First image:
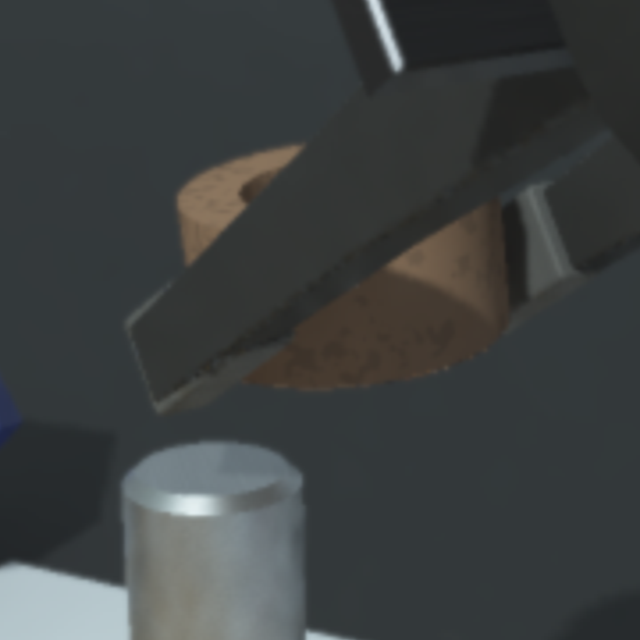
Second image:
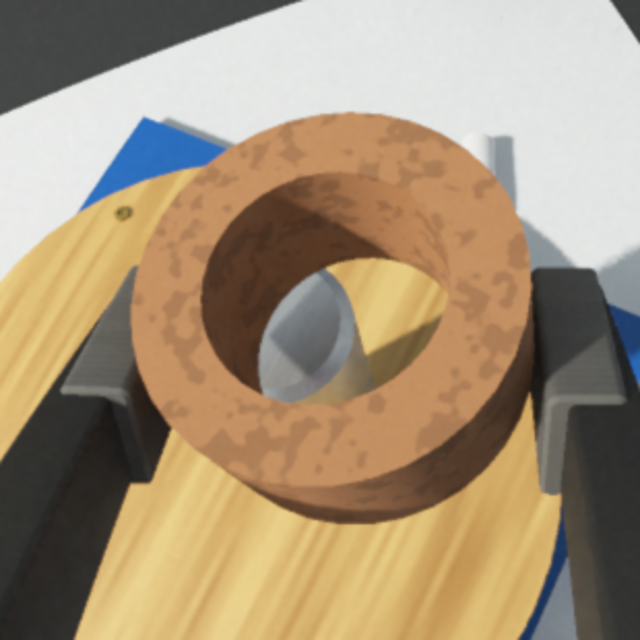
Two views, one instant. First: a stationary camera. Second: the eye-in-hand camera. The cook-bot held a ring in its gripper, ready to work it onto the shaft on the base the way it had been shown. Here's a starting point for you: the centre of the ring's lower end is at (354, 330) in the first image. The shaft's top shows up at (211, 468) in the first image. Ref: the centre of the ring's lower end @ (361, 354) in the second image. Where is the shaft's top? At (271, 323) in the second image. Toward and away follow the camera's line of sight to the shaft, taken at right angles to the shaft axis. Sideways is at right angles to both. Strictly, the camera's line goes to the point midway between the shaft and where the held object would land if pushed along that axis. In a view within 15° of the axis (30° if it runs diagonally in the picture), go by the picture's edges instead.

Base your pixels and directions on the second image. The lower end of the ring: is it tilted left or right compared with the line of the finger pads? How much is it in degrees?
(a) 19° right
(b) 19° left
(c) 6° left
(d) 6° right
d
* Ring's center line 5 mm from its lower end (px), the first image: (350, 297)
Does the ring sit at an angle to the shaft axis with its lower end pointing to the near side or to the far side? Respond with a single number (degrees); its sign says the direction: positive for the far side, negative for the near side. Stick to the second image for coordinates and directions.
-3
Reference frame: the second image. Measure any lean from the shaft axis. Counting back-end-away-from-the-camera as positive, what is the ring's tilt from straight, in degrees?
3 degrees
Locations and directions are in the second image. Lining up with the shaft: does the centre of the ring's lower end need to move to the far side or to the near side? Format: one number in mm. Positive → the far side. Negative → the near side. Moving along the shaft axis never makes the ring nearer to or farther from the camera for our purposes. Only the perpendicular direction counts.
+18.0
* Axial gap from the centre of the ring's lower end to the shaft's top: 20.3 mm
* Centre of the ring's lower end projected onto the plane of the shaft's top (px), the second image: (374, 400)
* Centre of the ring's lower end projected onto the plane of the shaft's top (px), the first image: (356, 467)
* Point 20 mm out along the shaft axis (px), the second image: (243, 268)
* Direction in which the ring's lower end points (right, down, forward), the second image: [0.10, 0.44, 0.89]
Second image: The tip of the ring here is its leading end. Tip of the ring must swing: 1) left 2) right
1
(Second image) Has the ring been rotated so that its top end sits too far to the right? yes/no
no
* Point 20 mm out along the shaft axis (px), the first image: (206, 334)
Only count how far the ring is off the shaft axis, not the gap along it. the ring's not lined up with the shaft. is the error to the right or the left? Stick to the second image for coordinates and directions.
to the right
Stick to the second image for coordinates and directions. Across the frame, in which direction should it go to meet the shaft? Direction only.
left
